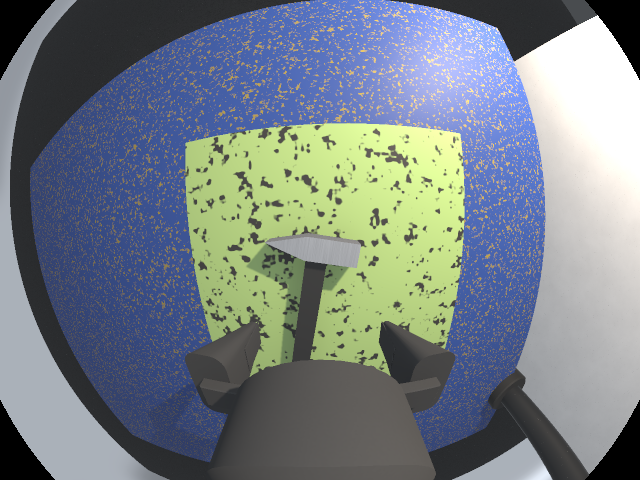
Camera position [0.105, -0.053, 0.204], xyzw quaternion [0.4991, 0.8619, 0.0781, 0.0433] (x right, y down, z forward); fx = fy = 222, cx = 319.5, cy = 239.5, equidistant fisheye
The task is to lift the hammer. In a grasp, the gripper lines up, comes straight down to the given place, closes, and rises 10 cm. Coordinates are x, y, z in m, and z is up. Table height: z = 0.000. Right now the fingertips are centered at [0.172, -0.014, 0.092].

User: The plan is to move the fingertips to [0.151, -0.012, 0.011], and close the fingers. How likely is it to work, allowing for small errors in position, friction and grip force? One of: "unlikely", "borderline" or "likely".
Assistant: likely

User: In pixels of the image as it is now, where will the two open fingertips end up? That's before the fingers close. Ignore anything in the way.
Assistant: [293, 267] and [372, 266]

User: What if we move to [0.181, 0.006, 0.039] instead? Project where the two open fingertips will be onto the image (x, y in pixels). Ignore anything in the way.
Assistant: [291, 316] and [377, 314]

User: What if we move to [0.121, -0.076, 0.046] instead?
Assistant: [231, 204] and [330, 201]
